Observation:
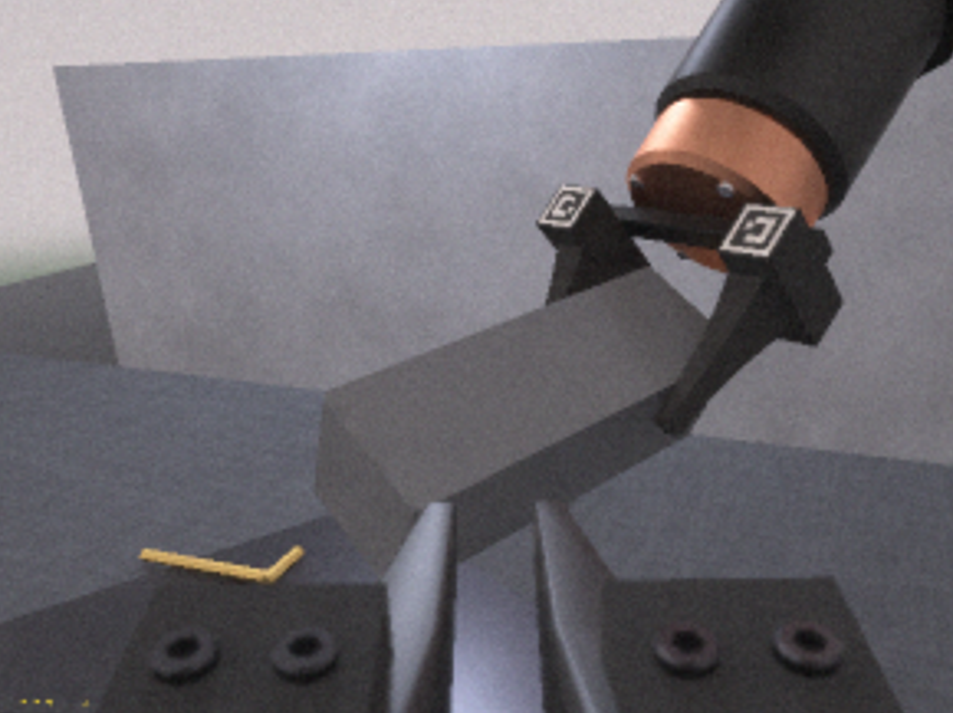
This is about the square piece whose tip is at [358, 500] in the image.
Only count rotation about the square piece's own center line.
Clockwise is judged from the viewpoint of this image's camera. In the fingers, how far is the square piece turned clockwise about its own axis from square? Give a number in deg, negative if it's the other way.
30

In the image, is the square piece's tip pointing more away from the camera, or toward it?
Toward

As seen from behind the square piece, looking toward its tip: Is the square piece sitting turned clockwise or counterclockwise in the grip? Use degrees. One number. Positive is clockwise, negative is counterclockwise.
-30

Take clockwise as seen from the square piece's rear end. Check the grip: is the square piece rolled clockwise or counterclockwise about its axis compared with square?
Counterclockwise
